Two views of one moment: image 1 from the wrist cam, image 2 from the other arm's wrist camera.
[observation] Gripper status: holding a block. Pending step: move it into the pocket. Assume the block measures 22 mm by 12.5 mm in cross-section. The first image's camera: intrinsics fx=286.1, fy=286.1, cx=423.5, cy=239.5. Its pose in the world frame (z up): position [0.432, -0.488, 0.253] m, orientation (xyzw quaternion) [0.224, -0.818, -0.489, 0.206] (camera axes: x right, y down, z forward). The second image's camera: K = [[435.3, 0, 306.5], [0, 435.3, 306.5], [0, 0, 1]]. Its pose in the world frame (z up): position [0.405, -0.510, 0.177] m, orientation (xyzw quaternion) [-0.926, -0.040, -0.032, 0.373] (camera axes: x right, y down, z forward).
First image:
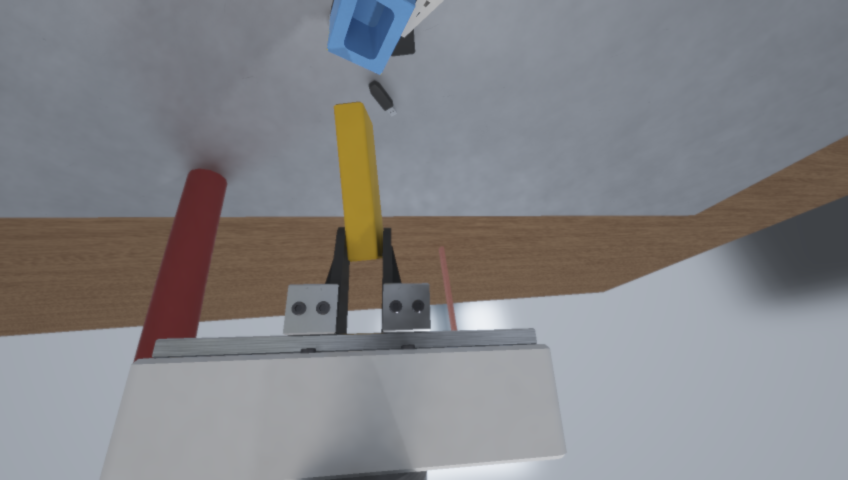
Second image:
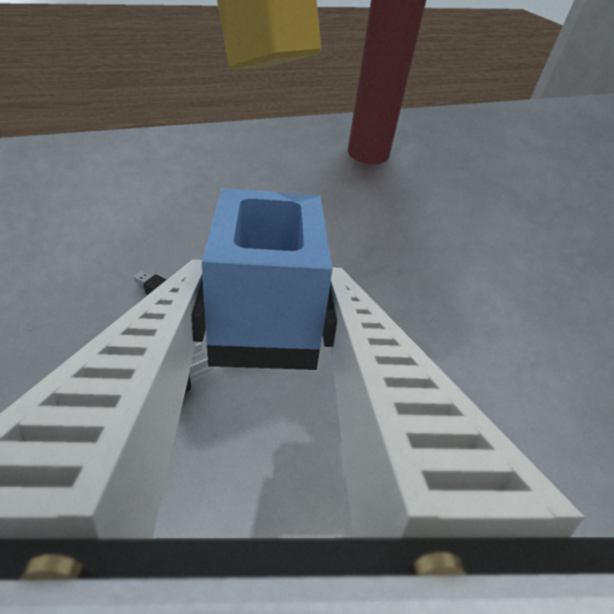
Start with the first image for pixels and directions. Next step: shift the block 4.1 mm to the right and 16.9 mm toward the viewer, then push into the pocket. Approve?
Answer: Not yet. Tilt the block's rear end 8 degrees to the left and 16 degrees toward the viewer, pivoting on its tip. Turn it 33 degrees clockwise, as seen from its rear end. Then make that move, and slide it straight in.

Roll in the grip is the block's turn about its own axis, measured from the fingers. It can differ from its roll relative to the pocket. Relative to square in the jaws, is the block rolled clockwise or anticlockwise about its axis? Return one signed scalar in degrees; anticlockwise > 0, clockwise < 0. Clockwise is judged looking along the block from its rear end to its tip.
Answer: 8
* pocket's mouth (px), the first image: [368, 30]
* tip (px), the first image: [354, 114]
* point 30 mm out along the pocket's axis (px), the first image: [365, 83]
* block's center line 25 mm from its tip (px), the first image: [359, 169]
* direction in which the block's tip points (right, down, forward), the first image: [-0.10, -0.99, 0.04]
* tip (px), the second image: [273, 62]
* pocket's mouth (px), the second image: [270, 222]
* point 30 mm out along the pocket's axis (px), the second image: [276, 83]
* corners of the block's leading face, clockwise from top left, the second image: [232, 70], [277, 58], [319, 54], [270, 66]
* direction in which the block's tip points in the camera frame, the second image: [0.13, 0.89, 0.44]
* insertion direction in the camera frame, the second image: [-0.10, 0.78, 0.61]
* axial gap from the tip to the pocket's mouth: 30.7 mm
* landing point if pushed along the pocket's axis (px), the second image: [268, 191]
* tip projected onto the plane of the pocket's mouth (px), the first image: [357, 63]
